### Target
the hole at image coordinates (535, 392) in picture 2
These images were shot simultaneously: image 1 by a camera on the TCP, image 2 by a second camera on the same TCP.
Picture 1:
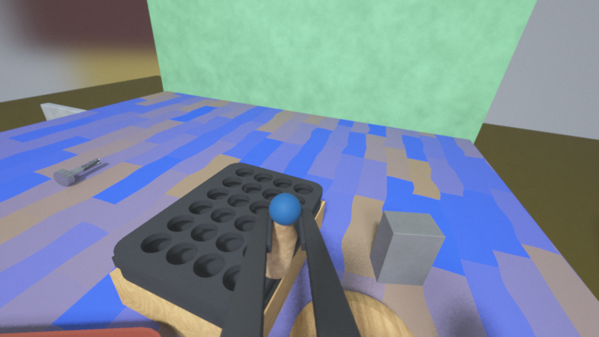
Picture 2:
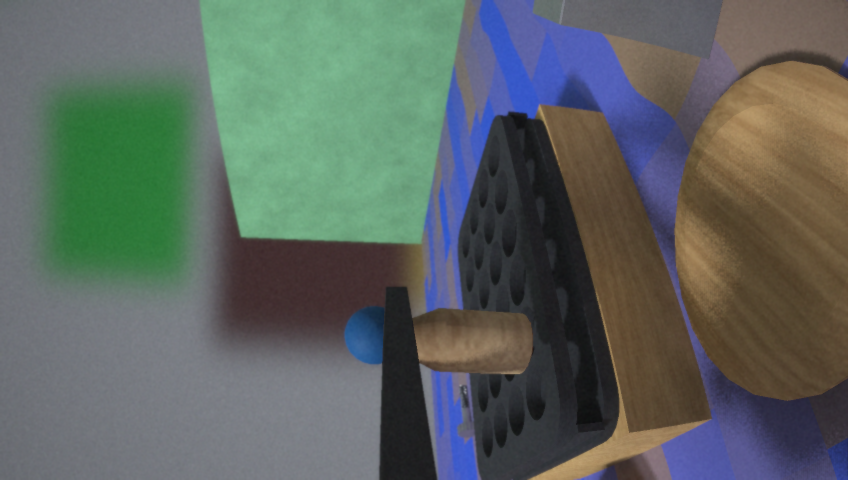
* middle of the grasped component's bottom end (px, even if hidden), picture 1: (274, 265)
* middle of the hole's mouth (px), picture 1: (238, 277)
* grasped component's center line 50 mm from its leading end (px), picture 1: (285, 210)
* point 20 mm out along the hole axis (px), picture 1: (237, 257)
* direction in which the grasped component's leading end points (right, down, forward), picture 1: [-0.17, 0.85, 0.50]
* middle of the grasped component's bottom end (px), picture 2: (520, 343)
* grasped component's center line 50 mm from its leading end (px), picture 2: (377, 335)
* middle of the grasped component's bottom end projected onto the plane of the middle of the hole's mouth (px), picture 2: (551, 342)
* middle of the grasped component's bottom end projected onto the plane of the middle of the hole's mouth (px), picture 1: (274, 277)
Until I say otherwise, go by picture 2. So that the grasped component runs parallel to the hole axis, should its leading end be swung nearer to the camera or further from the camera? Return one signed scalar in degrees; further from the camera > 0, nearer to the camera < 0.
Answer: -5
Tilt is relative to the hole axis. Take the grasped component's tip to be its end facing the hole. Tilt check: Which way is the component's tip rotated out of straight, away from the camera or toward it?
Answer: The tip is rotated 5° away from the camera.
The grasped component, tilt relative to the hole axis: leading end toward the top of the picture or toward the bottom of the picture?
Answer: down
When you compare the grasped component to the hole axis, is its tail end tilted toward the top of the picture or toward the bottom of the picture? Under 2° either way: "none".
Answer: up
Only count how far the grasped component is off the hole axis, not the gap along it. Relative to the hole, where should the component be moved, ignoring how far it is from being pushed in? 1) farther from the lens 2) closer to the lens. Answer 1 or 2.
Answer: 1
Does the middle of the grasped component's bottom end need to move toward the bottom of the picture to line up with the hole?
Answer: yes
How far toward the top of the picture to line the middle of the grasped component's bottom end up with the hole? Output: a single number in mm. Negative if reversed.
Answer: -18.0
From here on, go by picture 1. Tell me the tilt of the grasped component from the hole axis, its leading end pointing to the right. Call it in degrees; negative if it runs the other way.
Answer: -5
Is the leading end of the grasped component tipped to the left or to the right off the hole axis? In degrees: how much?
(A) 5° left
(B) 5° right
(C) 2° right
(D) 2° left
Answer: A
